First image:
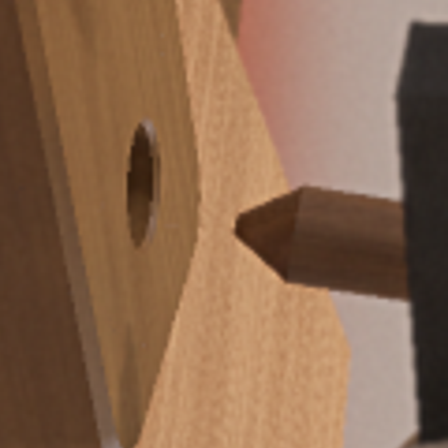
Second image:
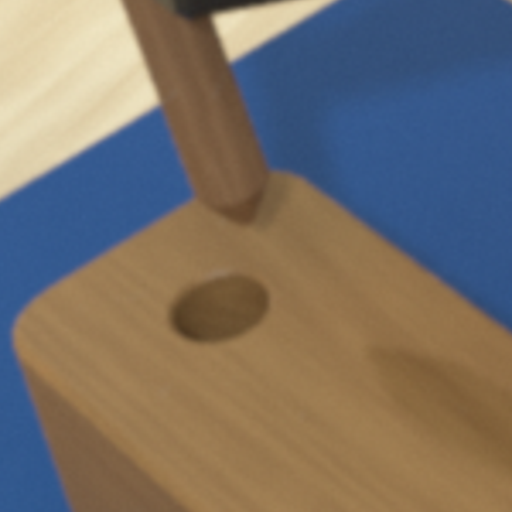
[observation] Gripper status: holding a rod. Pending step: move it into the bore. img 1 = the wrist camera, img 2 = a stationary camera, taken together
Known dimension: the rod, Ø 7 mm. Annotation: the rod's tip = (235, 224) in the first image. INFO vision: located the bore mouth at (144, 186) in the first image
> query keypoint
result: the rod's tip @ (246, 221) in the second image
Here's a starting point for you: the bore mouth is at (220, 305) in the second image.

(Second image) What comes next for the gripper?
Tilt the rod's rear end 4° right and 10° closer to the camera, pivoting on its tip. Move the rod 4.3 mm left and 1.6 mm closer to the camera. Then slide it straight in.
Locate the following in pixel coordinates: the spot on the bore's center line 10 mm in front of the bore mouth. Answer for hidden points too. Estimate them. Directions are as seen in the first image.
(284, 188)
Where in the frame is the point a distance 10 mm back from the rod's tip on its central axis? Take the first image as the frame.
(378, 247)
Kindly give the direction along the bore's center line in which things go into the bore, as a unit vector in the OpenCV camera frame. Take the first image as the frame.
[-1.00, -0.02, -0.03]
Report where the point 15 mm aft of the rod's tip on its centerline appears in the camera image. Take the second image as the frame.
(195, 85)
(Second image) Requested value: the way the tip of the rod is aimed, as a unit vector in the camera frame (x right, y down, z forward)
[0.23, 0.87, 0.44]
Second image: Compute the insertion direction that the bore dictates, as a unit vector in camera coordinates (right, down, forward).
[0.11, 0.82, 0.57]
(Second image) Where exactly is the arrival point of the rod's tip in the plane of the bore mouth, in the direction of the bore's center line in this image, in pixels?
(263, 280)
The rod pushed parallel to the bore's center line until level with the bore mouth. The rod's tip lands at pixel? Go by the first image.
(130, 222)
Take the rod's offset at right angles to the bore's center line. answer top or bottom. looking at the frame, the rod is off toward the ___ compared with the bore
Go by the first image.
bottom
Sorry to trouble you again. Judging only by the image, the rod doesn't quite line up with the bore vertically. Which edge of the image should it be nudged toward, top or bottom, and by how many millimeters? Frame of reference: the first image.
Top, 2.6 mm
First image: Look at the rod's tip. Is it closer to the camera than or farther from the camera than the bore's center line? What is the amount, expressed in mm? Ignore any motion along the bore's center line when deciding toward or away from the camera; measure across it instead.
3.8 mm closer
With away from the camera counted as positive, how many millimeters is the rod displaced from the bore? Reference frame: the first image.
-3.8 mm
